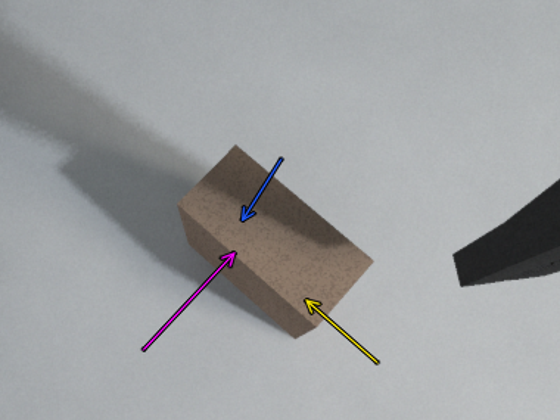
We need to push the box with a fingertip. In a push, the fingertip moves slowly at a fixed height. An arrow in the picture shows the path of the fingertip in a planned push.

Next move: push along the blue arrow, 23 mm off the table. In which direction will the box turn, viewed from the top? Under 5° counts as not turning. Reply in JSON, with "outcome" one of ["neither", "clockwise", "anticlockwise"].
{"outcome": "anticlockwise"}
